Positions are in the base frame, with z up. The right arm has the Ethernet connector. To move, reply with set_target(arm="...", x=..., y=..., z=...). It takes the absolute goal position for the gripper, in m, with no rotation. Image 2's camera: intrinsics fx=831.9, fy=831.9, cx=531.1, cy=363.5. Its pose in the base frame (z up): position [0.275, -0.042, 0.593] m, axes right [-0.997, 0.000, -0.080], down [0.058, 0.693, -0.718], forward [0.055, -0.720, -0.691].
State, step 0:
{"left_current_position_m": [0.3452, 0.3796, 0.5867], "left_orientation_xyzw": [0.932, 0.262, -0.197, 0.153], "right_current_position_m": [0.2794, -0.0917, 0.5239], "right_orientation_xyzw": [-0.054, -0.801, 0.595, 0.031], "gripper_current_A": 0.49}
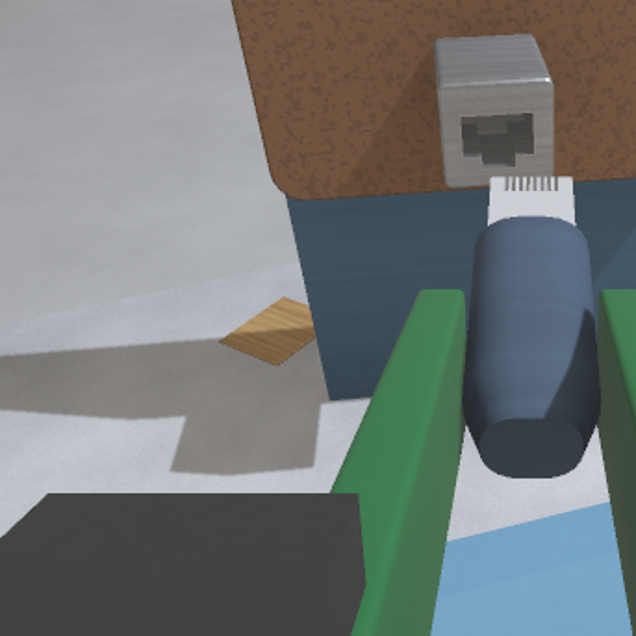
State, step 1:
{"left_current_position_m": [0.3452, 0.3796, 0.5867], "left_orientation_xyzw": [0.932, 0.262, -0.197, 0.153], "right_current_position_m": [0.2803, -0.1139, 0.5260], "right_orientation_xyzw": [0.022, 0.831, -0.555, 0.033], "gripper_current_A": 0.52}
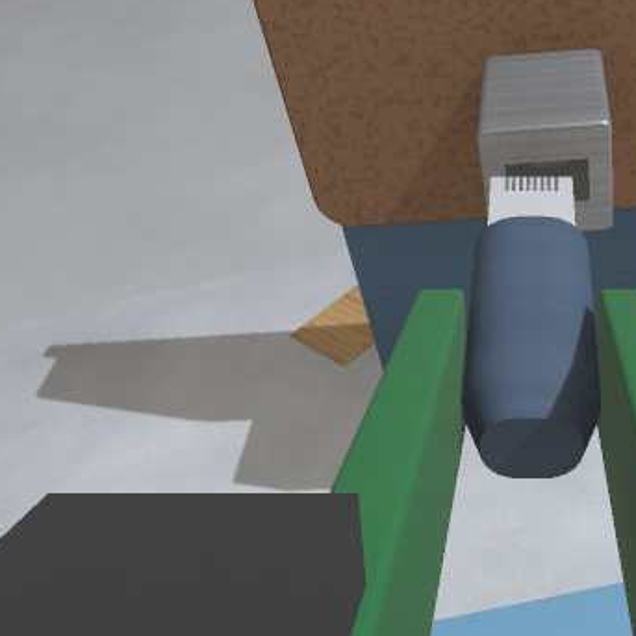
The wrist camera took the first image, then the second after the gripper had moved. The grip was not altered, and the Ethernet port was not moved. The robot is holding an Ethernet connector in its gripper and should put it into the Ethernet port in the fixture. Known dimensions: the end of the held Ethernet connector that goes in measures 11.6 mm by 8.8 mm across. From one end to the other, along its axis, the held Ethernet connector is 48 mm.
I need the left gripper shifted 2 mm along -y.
set_target(arm="left", x=0.3452, y=0.3776, z=0.5867)

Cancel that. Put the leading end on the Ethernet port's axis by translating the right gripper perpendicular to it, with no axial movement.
set_target(arm="right", x=0.2779, y=-0.1139, z=0.5251)
